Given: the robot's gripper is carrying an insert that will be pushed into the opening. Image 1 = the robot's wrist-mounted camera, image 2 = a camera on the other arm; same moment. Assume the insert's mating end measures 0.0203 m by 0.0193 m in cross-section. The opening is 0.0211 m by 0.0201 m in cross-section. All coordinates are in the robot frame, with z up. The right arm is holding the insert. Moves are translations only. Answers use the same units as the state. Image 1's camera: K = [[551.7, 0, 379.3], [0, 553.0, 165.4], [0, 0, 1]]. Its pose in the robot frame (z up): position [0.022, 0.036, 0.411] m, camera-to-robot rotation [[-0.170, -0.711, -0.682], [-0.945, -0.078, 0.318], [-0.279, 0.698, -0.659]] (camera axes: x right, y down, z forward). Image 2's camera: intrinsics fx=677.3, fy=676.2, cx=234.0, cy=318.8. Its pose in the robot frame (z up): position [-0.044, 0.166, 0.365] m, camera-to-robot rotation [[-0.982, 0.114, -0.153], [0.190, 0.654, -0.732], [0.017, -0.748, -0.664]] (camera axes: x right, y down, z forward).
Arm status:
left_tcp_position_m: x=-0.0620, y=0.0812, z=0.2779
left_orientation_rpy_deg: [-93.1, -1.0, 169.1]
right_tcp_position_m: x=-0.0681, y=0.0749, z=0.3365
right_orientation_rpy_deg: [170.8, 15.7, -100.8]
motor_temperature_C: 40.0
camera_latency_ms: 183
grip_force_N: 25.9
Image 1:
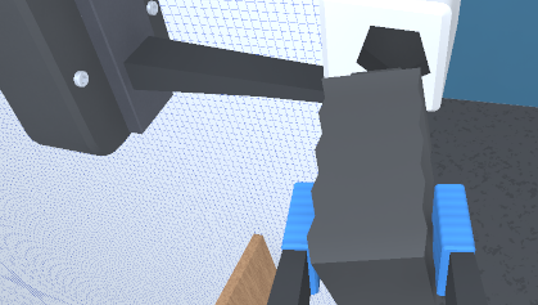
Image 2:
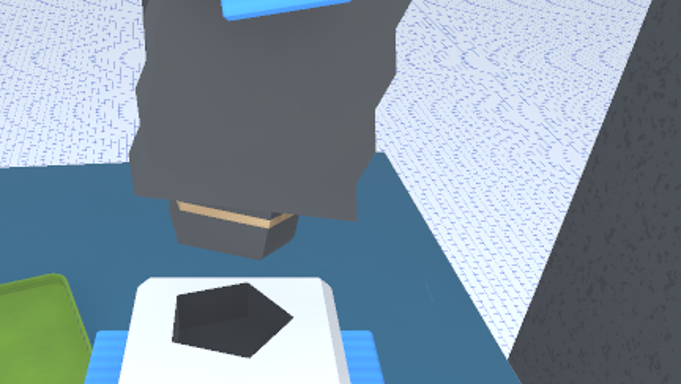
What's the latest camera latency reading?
183 ms
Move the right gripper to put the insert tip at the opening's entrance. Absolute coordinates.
x=-0.0682, y=0.0761, z=0.3206
